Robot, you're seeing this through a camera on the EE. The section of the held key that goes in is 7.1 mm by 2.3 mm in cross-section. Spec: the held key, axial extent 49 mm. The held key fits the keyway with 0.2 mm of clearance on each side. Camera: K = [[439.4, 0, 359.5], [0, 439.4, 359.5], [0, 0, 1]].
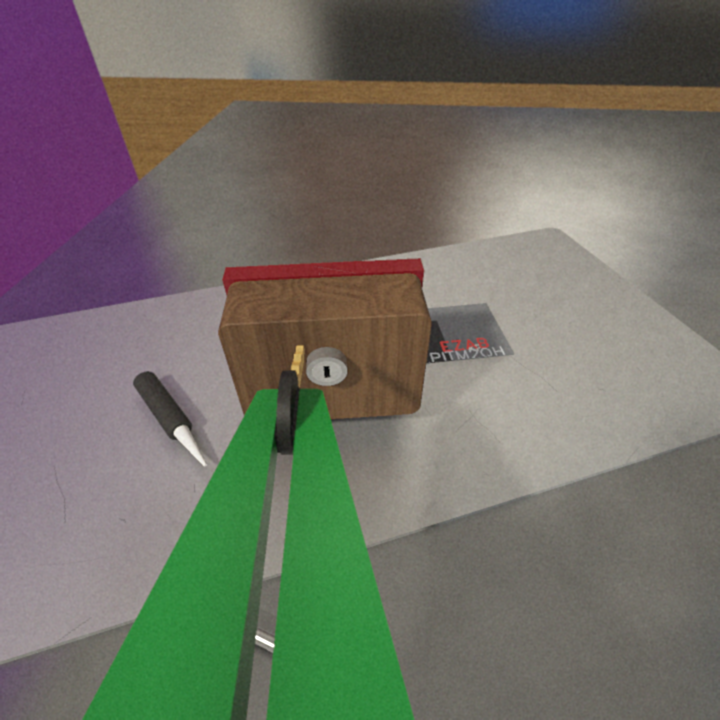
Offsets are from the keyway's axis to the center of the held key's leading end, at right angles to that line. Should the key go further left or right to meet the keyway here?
right

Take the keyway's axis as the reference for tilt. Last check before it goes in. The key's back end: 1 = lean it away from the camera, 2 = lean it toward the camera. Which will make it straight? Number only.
1

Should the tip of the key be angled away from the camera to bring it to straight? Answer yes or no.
no

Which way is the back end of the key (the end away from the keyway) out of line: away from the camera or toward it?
Toward it

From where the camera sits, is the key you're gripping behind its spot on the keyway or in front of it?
In front

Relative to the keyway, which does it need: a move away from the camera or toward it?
away

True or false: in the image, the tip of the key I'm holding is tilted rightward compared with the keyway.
True
